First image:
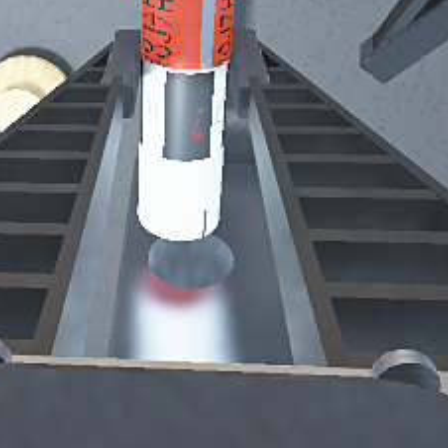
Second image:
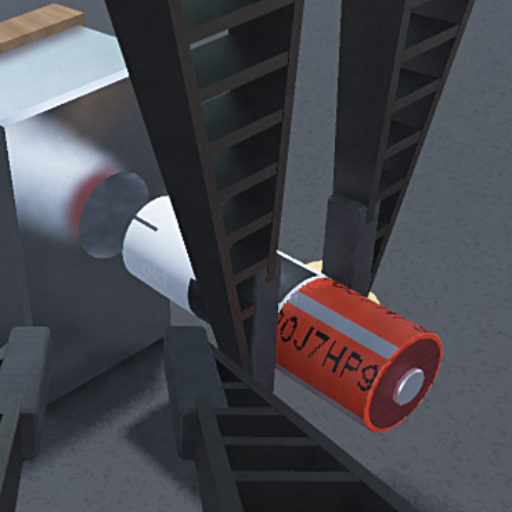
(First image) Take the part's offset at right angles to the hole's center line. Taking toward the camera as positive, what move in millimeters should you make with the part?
3 mm
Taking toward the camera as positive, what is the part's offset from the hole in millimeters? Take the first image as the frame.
-3 mm
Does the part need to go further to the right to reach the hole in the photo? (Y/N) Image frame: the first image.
Y
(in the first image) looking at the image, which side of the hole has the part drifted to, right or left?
left
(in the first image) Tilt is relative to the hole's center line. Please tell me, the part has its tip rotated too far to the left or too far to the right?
Too far to the left.
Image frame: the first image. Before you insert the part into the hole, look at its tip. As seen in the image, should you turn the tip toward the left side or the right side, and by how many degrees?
The right side, 3 degrees
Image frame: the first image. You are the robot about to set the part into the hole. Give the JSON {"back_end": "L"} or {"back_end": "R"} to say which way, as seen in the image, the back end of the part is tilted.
{"back_end": "R"}
